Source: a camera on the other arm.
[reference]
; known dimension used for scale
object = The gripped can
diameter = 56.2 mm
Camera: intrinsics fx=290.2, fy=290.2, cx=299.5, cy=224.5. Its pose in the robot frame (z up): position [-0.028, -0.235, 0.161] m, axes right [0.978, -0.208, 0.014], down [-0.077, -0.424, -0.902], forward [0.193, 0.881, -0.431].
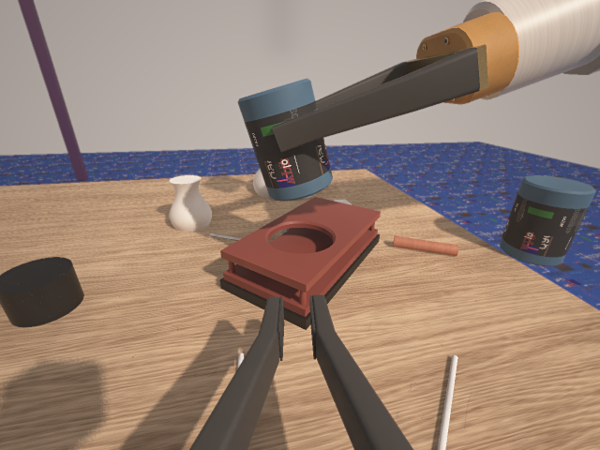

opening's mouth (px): (300, 235)
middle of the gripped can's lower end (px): (301, 187)
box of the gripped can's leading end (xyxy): [271, 175, 330, 200]
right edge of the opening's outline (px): (333, 236)
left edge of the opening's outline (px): (267, 235)
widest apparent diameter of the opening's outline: 66 px
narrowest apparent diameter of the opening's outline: 31 px
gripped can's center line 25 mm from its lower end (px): (293, 159)
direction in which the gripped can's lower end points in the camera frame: [0.26, 0.87, 0.43]
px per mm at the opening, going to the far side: 0.5
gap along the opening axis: 44.6 mm
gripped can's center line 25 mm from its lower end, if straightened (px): (301, 158)
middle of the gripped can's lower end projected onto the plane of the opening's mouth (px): (300, 233)

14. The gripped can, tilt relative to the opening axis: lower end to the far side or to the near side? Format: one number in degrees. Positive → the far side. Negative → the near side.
1

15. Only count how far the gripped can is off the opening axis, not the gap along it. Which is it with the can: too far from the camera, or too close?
Too far from the camera, 3.1 mm.

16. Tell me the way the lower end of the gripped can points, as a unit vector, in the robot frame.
[0.27, -0.05, -0.96]

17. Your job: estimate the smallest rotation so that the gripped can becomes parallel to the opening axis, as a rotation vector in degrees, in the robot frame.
[3, 16, 0]

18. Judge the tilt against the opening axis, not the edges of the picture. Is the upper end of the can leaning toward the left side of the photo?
Yes

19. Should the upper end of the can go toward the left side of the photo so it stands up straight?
No

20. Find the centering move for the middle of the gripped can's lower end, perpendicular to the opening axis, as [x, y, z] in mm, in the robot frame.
[-0.4, -3.1, 0.0]
